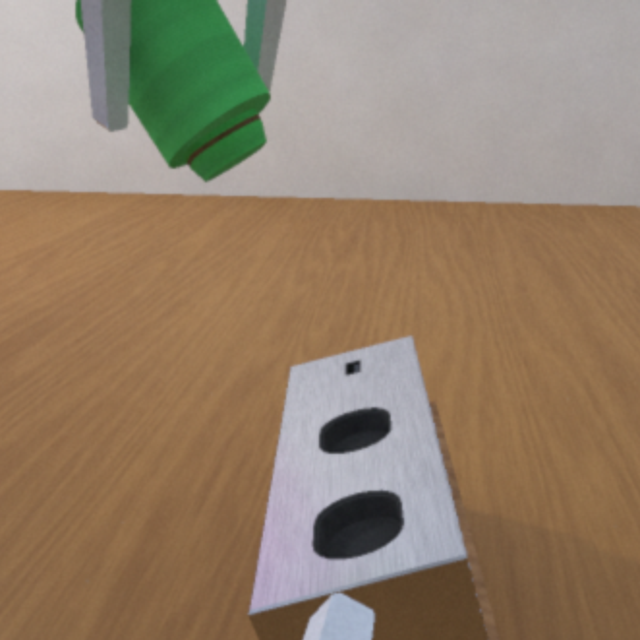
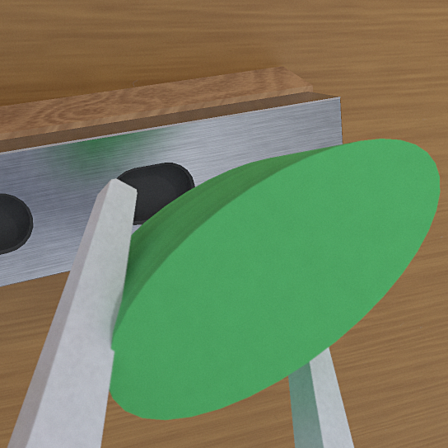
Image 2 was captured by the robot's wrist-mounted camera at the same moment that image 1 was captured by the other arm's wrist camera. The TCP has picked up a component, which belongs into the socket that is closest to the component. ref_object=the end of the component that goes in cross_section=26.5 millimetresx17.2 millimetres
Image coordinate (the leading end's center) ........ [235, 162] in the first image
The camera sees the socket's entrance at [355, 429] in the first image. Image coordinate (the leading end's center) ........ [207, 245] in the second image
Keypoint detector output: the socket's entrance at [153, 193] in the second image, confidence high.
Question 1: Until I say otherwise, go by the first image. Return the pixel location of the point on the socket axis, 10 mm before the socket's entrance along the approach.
[344, 394]
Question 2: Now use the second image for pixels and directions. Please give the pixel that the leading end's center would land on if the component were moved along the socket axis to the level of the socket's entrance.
[146, 172]
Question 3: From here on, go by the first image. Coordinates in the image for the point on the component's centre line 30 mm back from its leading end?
[150, 21]
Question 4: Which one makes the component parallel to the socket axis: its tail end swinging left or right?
Right
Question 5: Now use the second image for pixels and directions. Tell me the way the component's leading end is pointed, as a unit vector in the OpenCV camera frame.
[-0.33, 0.07, 0.94]
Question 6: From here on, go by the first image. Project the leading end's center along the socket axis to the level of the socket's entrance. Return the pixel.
[327, 438]
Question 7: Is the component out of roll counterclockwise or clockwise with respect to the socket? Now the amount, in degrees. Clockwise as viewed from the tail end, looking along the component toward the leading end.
Counterclockwise, 19°
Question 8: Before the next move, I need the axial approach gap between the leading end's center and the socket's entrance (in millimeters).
67.7 mm
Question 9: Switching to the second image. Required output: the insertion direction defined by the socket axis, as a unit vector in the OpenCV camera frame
[-0.29, -0.20, 0.94]
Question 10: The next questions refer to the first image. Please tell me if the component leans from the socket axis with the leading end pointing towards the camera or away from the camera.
Towards
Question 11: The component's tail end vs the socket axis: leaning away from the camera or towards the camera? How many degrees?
Away, 7°
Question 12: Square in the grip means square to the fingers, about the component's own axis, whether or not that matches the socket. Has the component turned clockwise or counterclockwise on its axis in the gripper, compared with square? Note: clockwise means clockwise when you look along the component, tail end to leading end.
Clockwise
